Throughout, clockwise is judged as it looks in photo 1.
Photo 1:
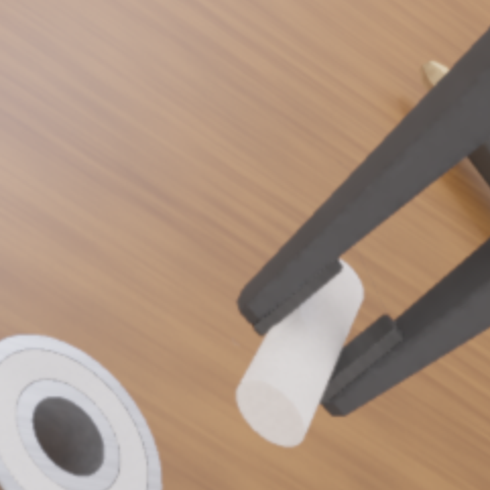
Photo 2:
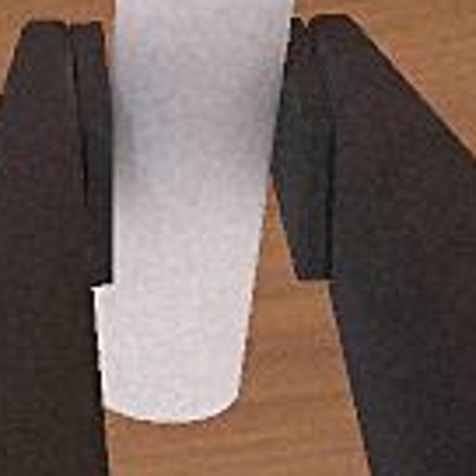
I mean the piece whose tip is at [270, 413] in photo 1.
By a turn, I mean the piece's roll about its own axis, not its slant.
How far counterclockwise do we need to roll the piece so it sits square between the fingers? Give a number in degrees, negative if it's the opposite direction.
-4
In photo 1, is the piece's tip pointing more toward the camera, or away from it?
toward
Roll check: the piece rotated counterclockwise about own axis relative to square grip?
yes
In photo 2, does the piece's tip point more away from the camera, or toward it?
away
